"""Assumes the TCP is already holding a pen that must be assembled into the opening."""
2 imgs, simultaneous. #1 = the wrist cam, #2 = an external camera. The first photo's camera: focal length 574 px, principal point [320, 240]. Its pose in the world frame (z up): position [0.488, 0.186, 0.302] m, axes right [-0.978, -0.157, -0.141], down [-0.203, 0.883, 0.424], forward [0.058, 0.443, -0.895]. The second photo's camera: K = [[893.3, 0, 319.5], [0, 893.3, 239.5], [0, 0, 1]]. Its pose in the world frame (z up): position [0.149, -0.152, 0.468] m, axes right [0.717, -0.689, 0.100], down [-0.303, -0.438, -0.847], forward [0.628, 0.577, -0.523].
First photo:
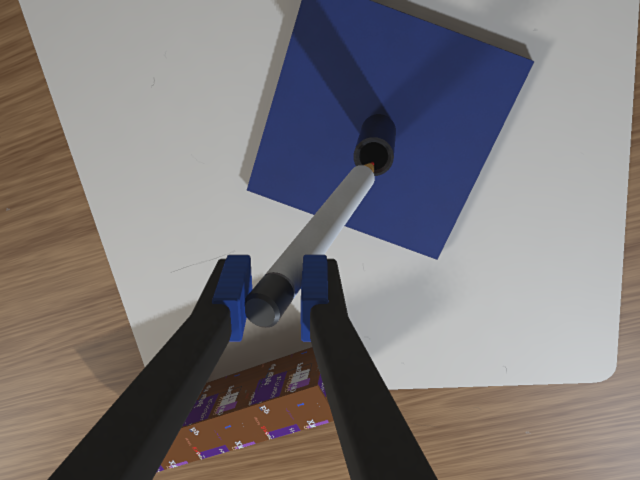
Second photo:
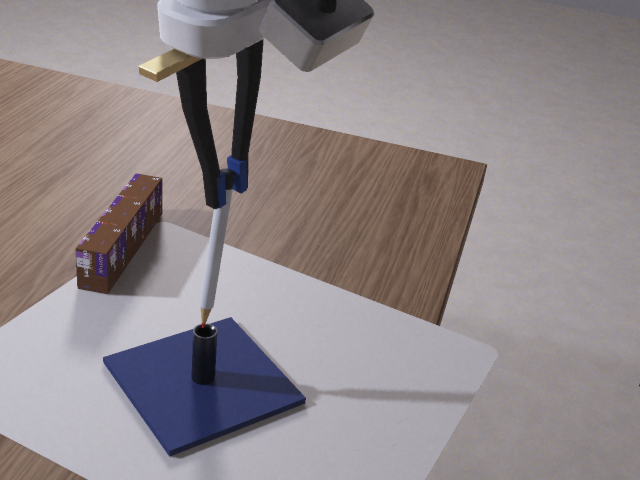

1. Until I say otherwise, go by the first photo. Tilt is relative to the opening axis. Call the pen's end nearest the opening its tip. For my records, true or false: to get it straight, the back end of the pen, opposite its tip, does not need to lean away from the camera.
True
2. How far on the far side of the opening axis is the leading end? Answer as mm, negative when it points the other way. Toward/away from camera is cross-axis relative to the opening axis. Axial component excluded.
2.7
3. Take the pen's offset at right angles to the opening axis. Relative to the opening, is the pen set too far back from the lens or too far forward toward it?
Too far back from the lens, 2.7 mm.
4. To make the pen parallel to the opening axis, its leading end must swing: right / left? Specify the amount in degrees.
Left, 10.0 deg
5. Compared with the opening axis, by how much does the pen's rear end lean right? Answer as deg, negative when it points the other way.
-10.0
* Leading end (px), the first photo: [372, 163]
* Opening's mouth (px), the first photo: [373, 157]
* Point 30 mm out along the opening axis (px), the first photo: [369, 178]
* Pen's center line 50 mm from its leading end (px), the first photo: [341, 205]
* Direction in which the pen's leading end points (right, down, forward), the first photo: [0.32, -0.43, 0.85]
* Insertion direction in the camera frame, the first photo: [0.14, -0.42, 0.89]
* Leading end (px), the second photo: [202, 327]
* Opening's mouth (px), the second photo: [205, 330]
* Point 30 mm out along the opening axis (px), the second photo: [206, 298]
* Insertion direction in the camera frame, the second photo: [-0.10, 0.85, 0.52]
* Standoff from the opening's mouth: 1.2 mm
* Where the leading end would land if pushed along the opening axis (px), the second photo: [202, 329]
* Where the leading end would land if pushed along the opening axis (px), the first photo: [372, 162]
